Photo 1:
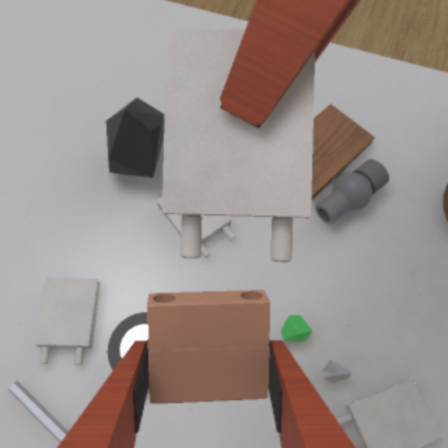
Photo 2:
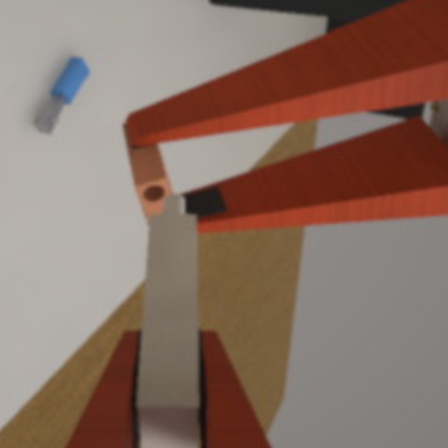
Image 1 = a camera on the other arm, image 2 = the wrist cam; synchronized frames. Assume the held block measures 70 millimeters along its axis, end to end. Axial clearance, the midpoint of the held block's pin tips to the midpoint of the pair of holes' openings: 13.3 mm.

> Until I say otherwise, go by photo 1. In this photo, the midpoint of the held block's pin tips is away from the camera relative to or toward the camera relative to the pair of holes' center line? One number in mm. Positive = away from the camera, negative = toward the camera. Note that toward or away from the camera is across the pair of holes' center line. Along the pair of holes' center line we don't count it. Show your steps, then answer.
Photo 1: tip at [235, 259], pair of holes at [208, 296]
Photo 2: tip at [174, 232], pair of holes at [163, 222]
Let g be the gap along the axis, d the offset away from photo 1's camera, and s the offset to the right in photo 1
s ≈ 8.6 mm
In photo 1 it looks 11.4 mm out along the axis: 0.93 g + 0.37 d - 0.01 s = 11.4
In photo 2 it looks 2.7 mm across the axis (right is positive): -1.0 d + 0.04 s = 2.7
Solving: g = 13.3 mm, d = -2.4 mm
Answer: -2.4
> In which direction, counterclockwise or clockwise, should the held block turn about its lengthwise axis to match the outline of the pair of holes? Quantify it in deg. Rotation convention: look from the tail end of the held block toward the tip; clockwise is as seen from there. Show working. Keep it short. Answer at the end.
Across its tip, its midline runs from [181, 257] to [291, 261]
Matched to the pair of holes, that would run from [180, 258] to [289, 260]
So it's rolled about 12° clockwise
Answer: 12° counterclockwise
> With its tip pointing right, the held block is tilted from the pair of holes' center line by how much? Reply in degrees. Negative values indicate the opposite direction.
-1
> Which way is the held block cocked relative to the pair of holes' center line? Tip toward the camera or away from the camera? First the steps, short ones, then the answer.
If it were straight, the held block would be seen about 72° from end-on
It's seen about 84° from end-on
Its tail end leans 84 - 72 = 12° away from the camera, so its tip points toward the camera
Answer: toward
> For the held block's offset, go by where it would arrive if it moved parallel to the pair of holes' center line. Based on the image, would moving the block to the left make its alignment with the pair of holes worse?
No
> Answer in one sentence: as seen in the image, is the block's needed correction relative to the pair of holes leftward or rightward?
Its needed correction is leftward.
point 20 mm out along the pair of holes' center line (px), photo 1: [207, 236]
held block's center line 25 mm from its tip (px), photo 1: [237, 178]
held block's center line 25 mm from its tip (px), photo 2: [172, 297]
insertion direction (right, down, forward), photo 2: [-0.18, -0.63, 0.76]
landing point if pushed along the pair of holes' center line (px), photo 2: [167, 202]
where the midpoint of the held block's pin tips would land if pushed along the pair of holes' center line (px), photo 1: [235, 299]
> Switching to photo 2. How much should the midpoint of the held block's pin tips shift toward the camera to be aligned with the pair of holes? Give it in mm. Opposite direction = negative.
-8.5
